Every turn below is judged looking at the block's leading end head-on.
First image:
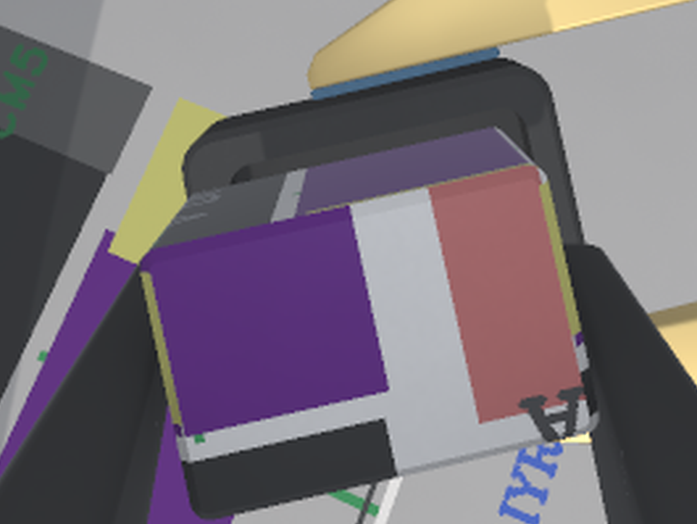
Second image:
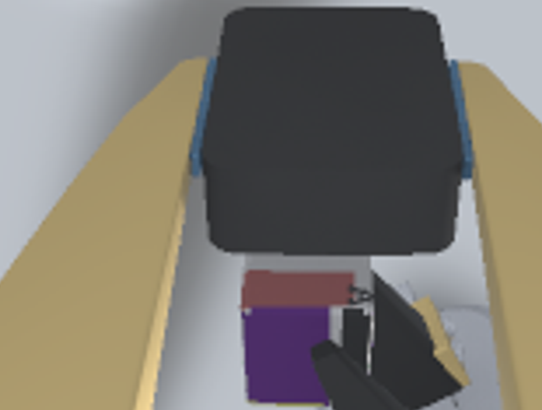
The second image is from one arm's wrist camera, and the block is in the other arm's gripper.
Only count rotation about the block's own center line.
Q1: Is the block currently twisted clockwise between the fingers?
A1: yes
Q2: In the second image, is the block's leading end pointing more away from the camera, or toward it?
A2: toward
